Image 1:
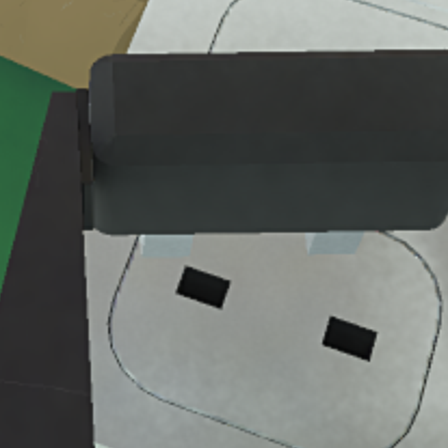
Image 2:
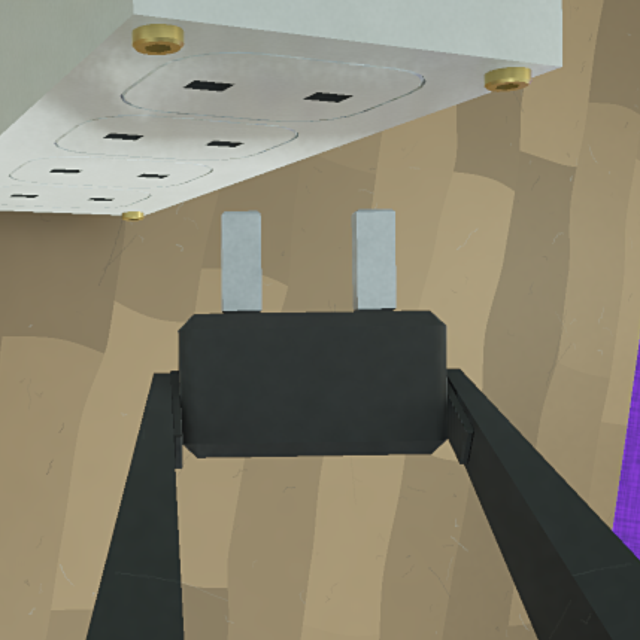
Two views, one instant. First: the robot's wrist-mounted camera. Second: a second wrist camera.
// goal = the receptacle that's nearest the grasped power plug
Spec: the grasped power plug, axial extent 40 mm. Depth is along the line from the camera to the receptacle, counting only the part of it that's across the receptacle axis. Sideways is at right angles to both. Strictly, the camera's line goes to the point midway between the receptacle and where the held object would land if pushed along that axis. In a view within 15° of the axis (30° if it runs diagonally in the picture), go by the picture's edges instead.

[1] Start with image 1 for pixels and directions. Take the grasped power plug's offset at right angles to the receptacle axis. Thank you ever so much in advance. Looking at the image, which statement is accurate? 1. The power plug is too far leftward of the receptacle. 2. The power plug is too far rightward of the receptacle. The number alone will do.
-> 1

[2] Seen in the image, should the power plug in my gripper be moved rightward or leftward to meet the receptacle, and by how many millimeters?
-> Rightward, 7 mm

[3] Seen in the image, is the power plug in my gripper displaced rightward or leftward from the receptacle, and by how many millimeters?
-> Leftward, 7 mm

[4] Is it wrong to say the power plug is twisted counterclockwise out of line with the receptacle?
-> No

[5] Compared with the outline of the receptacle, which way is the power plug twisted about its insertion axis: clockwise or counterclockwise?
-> It's twisted counterclockwise.

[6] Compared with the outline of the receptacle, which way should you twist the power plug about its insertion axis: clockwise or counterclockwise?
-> Twist it clockwise.
